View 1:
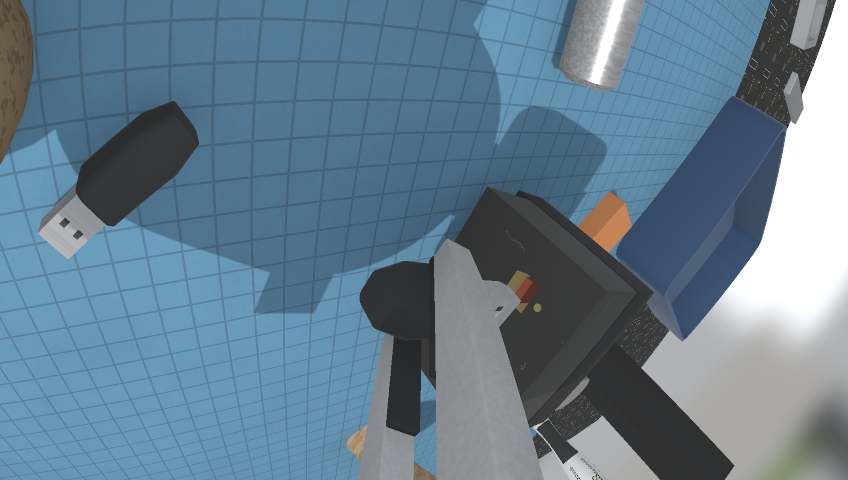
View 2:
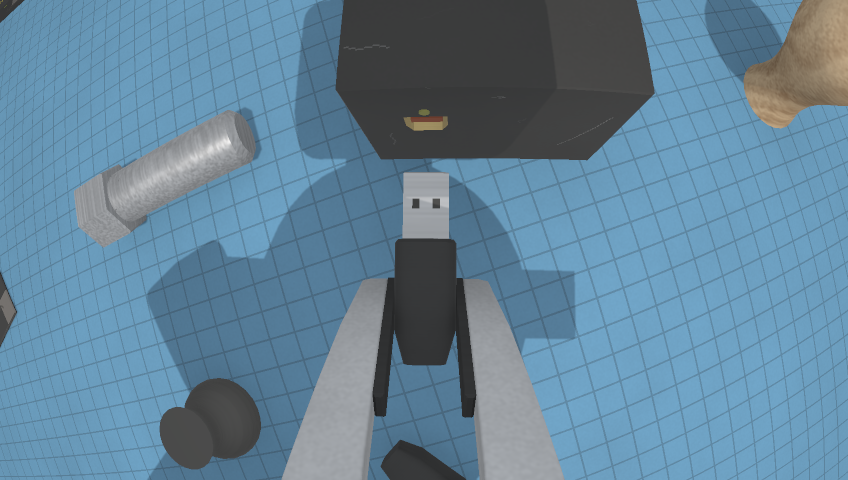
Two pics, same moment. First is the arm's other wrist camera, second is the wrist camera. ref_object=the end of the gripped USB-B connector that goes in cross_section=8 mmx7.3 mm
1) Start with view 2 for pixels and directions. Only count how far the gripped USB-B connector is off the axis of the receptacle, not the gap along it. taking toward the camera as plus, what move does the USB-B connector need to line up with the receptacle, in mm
-4 mm

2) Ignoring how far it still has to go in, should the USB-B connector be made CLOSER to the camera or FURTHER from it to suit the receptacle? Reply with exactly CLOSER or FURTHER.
FURTHER

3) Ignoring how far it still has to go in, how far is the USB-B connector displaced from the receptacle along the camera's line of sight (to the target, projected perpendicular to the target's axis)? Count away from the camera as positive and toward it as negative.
-4 mm
